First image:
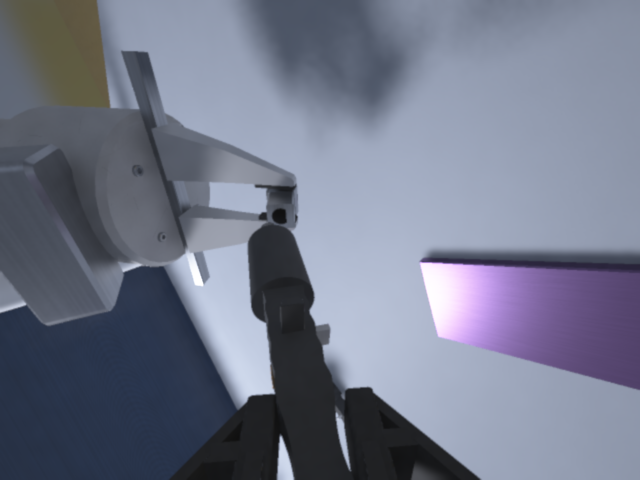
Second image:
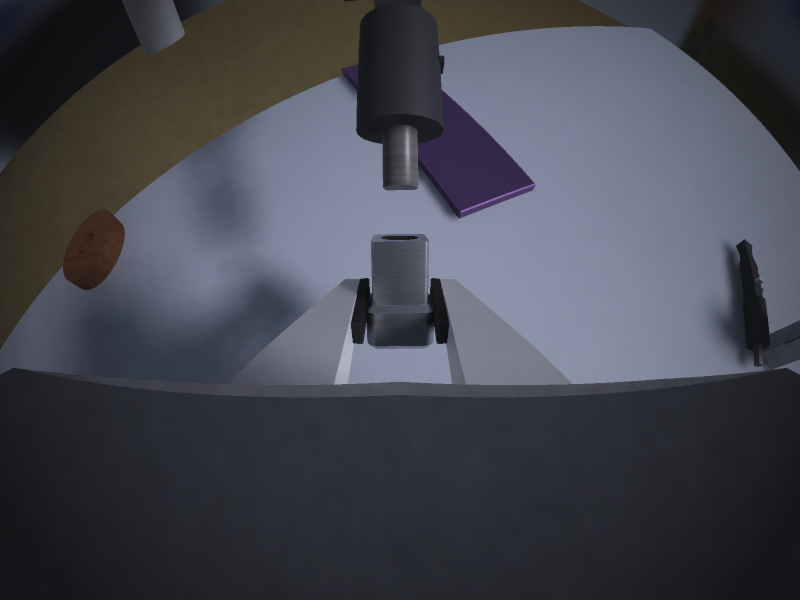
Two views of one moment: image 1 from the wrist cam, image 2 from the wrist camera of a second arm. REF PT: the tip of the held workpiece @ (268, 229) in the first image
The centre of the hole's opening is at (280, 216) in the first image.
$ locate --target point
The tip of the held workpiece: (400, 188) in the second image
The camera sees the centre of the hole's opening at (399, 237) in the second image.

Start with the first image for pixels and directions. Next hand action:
Tilt the held workpiece's rear end 11 deg left and 3 deg to the far side, pivoting on its tip. Roll it 3 deg counterclockwise, as seen from its rear end. Shift the held workpiece 4.1 mm right and 1.1 mm to the near side. Then guide it straight in.
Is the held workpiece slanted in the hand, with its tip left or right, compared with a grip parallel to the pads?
Left
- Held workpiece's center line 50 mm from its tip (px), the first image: (288, 325)
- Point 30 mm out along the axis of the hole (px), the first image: (276, 256)
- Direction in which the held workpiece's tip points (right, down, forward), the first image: [-0.26, -0.52, 0.81]
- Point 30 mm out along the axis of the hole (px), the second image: (398, 103)
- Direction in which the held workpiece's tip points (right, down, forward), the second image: [0.01, 0.99, 0.14]
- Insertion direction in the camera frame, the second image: [0.00, 0.95, 0.32]
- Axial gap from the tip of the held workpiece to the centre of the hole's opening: 10.8 mm
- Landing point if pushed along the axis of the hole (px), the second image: (400, 240)
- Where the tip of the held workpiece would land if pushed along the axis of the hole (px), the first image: (271, 217)
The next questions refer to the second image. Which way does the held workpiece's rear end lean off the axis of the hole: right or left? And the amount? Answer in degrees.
0 deg
